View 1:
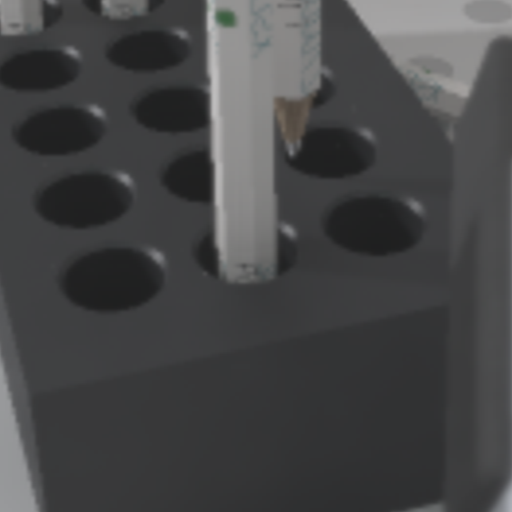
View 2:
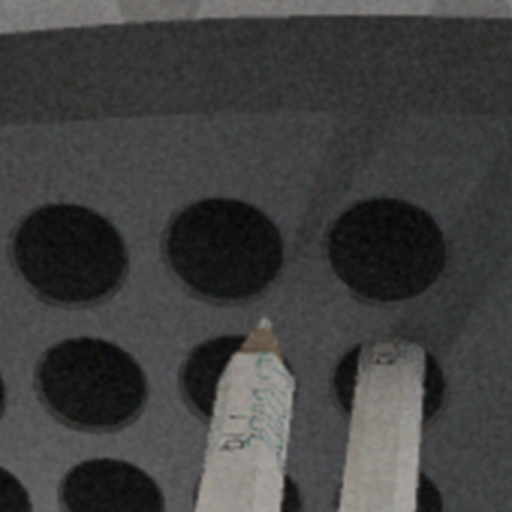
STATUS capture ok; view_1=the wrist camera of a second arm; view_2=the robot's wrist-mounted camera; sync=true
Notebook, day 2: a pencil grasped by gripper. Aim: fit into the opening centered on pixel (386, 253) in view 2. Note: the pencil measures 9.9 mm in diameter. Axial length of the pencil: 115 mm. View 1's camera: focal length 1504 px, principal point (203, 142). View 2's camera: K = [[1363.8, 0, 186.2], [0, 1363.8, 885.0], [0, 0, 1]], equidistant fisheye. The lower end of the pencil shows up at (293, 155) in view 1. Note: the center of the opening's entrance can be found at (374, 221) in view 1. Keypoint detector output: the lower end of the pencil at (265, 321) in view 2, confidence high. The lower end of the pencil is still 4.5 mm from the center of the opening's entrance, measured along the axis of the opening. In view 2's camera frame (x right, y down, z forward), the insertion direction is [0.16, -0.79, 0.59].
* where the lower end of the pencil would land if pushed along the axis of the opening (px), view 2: (269, 306)
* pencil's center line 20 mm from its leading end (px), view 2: (254, 398)
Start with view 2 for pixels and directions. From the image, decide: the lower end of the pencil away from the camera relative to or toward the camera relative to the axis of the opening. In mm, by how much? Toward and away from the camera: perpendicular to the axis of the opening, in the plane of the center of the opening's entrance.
away, 12 mm
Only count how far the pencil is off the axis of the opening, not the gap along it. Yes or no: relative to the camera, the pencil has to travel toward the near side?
Yes
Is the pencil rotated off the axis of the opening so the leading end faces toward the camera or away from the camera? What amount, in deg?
toward, 1°
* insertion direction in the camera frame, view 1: [0.04, 0.82, 0.57]
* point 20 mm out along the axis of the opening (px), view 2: (379, 321)
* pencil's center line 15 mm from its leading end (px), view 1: (291, 86)
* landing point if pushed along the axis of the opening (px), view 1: (293, 175)
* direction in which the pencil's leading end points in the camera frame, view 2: [0.12, -0.81, 0.57]
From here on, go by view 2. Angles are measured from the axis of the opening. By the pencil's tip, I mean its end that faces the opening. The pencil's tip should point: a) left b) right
b
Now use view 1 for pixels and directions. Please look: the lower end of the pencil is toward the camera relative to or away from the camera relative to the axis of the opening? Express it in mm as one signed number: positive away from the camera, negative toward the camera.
+13
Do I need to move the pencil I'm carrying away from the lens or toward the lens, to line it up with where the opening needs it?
I need to move it toward the lens.
